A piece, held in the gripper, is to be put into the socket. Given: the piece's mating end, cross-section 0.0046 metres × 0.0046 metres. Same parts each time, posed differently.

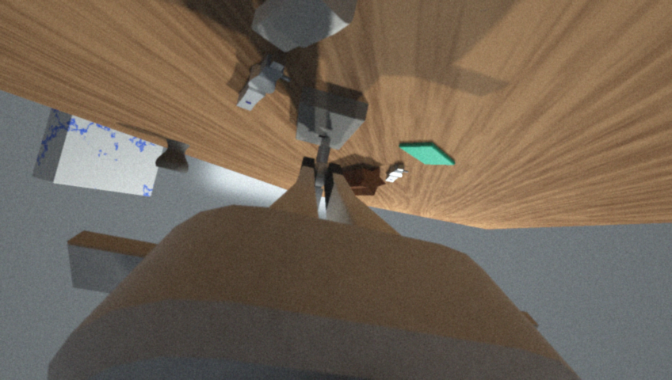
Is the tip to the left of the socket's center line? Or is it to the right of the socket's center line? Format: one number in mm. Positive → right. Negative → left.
2.8
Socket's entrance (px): (322, 136)
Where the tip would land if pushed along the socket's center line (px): (326, 137)

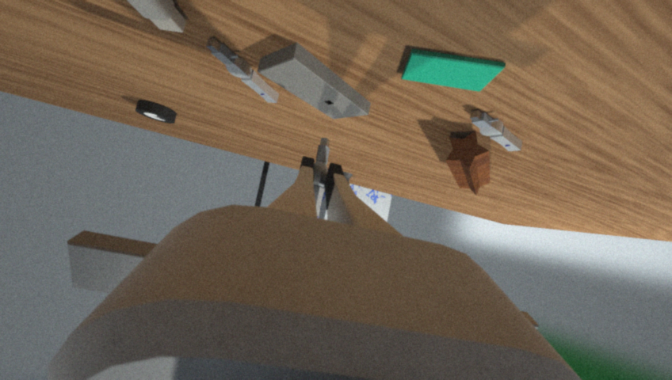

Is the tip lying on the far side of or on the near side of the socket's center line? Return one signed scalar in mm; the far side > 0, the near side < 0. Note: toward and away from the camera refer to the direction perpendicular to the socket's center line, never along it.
-1.1

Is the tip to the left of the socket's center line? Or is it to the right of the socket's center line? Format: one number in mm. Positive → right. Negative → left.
2.7
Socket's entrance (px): (328, 102)
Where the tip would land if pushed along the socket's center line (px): (332, 102)
